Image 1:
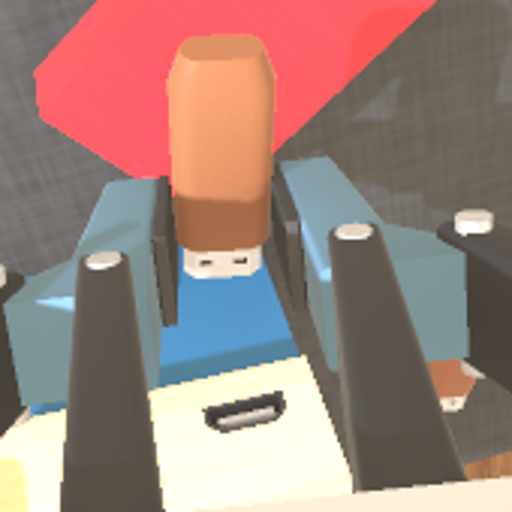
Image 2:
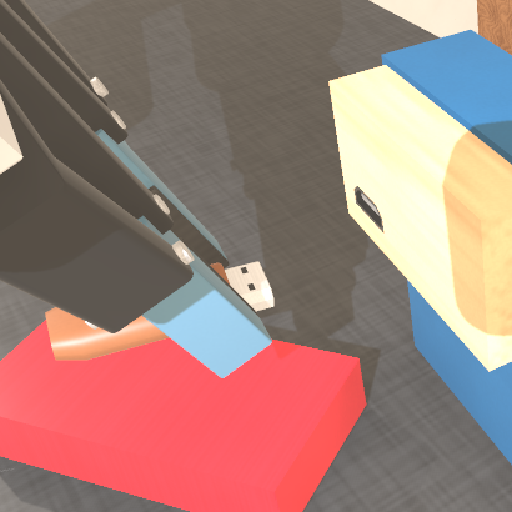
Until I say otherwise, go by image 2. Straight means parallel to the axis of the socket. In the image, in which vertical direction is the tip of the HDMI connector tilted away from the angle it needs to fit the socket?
Down

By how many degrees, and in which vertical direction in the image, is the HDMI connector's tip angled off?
6° down

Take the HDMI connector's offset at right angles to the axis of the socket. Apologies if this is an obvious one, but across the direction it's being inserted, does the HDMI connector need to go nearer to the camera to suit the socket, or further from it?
nearer

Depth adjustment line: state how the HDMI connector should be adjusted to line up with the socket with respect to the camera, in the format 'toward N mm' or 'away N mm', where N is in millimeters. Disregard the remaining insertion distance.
toward 6.7 mm

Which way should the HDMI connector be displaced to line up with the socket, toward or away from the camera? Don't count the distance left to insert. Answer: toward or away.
toward

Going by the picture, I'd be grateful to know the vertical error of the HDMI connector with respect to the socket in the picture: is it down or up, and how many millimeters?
Down, 8.6 mm
